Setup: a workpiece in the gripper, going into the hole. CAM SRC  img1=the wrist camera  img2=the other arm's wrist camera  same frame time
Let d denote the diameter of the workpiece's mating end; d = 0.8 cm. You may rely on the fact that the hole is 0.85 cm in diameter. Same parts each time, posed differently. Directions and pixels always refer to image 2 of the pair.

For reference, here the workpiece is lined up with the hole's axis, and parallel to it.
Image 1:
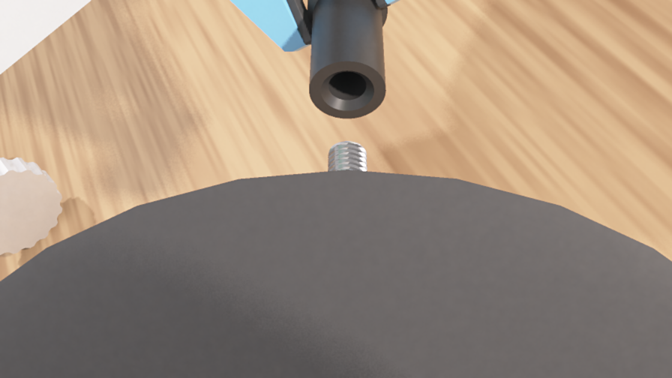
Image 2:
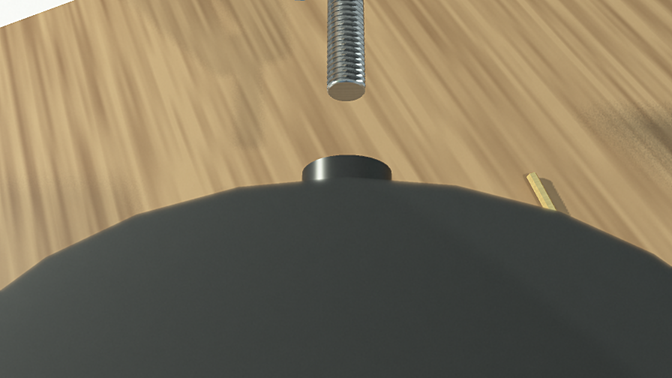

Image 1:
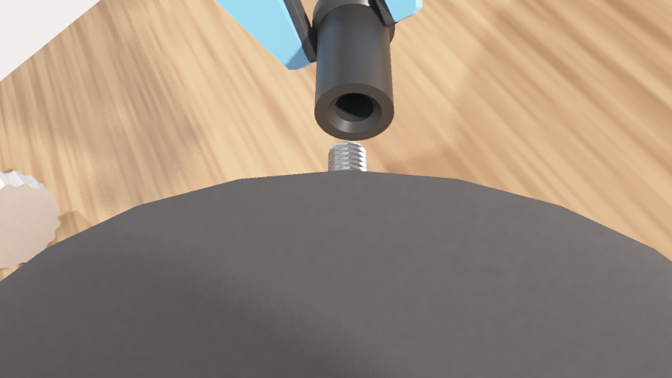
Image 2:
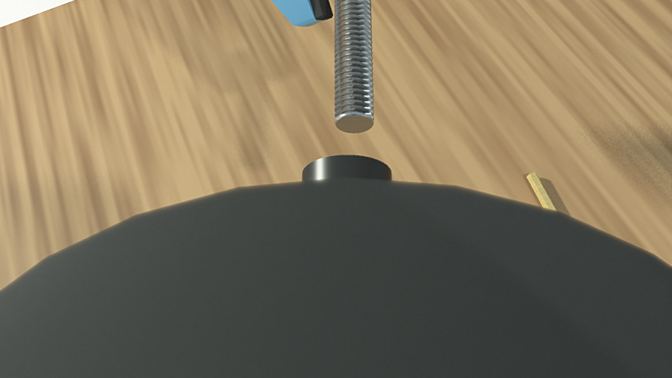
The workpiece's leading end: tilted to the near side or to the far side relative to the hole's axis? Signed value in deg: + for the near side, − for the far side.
0
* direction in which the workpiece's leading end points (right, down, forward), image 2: [0.00, 0.91, -0.41]

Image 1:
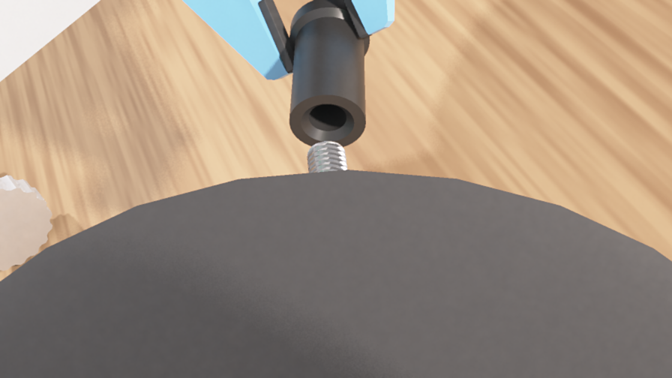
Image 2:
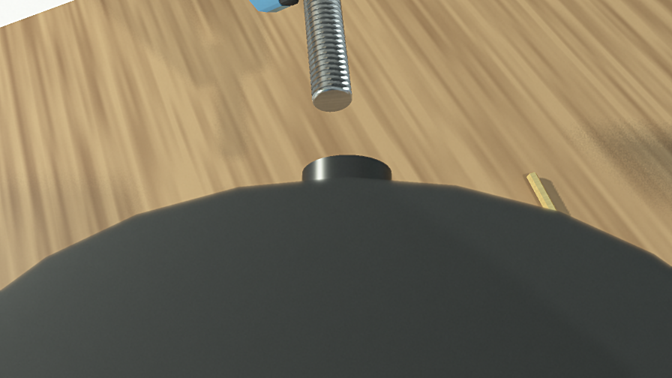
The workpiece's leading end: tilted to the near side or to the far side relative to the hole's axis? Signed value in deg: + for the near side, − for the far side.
3
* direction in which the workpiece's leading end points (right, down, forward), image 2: [0.09, 0.88, -0.46]

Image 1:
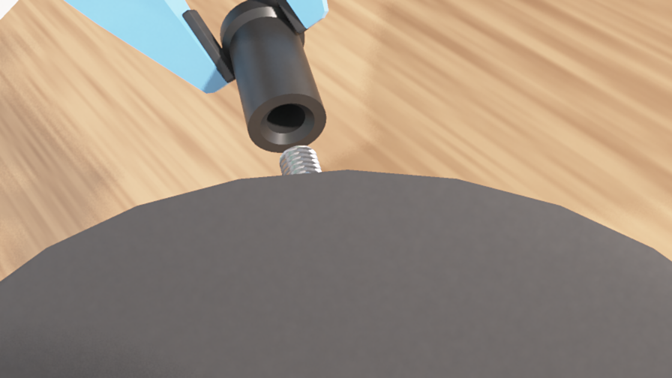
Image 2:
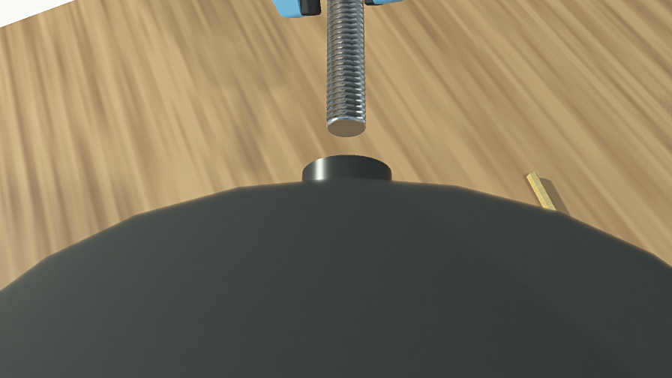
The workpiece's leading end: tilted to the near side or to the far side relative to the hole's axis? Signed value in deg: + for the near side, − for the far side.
0
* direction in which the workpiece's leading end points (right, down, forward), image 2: [0.00, 0.91, -0.40]
